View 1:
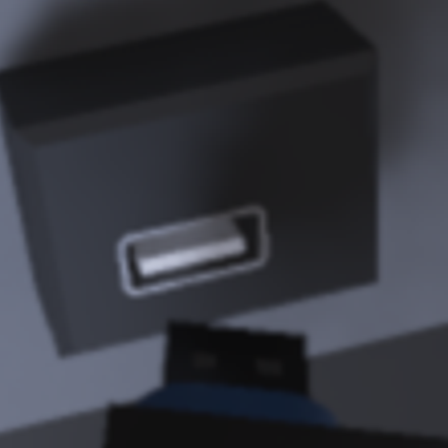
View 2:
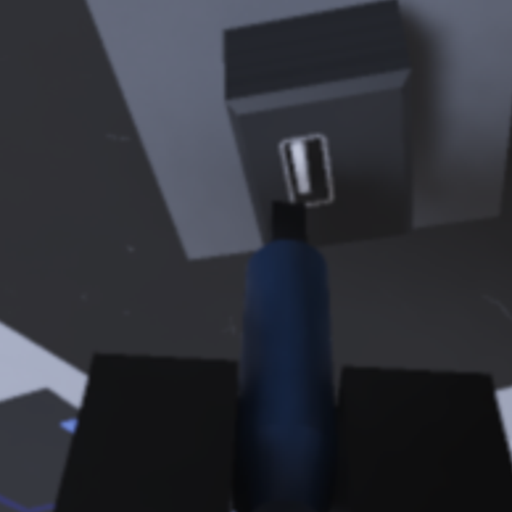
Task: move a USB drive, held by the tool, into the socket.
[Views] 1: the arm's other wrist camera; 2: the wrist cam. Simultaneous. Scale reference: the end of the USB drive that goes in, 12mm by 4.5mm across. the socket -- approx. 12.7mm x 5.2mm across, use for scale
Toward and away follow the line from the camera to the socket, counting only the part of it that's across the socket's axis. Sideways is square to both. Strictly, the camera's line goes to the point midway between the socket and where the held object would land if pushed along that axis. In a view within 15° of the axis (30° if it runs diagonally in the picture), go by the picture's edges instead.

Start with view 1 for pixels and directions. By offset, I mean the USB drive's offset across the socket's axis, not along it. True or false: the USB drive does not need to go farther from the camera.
True

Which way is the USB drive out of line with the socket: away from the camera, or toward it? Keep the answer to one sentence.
It is out of line away from the camera.

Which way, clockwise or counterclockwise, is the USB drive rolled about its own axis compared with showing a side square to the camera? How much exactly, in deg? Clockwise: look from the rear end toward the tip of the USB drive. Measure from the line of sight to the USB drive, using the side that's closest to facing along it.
7° clockwise

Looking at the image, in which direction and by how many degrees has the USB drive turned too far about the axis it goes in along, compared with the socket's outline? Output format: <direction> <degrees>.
clockwise 12

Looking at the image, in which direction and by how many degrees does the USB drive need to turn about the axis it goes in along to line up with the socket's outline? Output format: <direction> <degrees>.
counterclockwise 12

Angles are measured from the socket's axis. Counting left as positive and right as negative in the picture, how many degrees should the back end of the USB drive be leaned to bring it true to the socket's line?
-16°

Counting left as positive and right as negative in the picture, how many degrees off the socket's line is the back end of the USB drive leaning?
16°
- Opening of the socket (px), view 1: (194, 251)
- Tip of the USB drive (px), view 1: (233, 346)
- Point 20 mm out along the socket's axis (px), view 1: (260, 367)
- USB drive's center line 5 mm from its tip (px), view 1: (233, 381)
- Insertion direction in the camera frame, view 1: [-0.23, -0.62, 0.75]
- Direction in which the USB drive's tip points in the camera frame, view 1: [0.06, -0.68, 0.73]
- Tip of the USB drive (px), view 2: (285, 239)
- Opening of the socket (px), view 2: (307, 172)
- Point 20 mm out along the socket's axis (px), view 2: (318, 291)
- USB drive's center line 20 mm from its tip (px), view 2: (284, 339)
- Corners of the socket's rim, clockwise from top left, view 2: (282, 142), (322, 136), (330, 200), (294, 205)
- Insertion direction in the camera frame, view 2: [-0.01, -0.86, 0.51]
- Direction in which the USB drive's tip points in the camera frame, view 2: [0.06, -0.68, 0.73]
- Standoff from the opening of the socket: 10.9 mm
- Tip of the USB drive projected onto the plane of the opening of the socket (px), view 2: (281, 177)
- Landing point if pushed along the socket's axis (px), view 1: (200, 286)

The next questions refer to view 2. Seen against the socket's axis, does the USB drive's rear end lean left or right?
Left

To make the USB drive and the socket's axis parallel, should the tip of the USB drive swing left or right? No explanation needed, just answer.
Left
